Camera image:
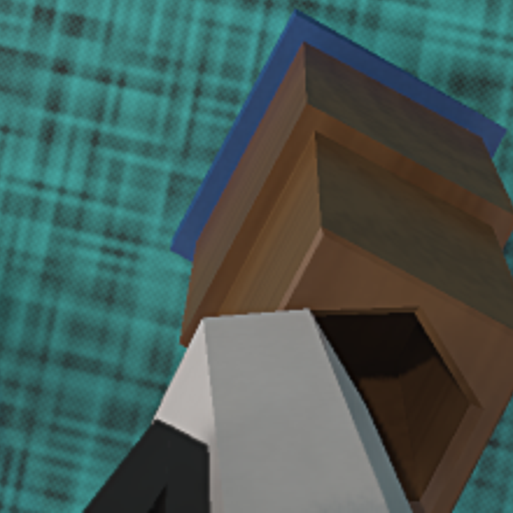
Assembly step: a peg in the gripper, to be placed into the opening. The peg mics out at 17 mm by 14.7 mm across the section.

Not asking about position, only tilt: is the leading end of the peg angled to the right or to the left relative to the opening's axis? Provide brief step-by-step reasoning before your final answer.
Leading end at (258, 412)
10 mm back along its center line: (270, 468)
If it were straight, that would be at (255, 496)
The difference has a component of 15.9 px to the right
At about 14.13 px/mm, that's 15.9 / 14.13 = 1.1 mm
Its tail end leans asin(1.1 / 10) = 6° that way, so its leading end points to the left
Answer: left
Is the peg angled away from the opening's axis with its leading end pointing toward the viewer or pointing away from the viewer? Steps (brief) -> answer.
If it were straight, the peg would be seen about 30° from end-on
It's seen about 20° from end-on
Its tail end leans 30 - 20 = 10° toward the viewer, so its leading end points away from the viewer
Answer: away
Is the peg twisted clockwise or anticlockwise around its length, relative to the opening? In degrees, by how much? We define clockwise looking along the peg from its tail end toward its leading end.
0 deg
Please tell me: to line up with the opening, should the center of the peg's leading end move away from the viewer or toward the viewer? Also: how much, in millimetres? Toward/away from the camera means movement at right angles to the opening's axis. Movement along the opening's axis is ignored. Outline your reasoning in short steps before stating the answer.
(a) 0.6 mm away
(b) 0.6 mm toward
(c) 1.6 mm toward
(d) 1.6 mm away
Leading end at (258, 412), opening at (364, 414)
Gap along the axis ≈ 1.8 mm
Pushed straight in, it lands at (259, 399)
Its miss has a component of 20.1 px toward the viewer
Scale that way ≈ 12.61 px/mm
Offset = 20.1 / 12.61 = 1.6 mm
Answer: d
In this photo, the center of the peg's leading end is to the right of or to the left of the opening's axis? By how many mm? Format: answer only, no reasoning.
left, 8.5 mm
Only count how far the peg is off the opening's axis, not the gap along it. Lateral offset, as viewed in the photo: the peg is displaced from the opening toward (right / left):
Left
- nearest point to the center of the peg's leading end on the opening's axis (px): (365, 428)
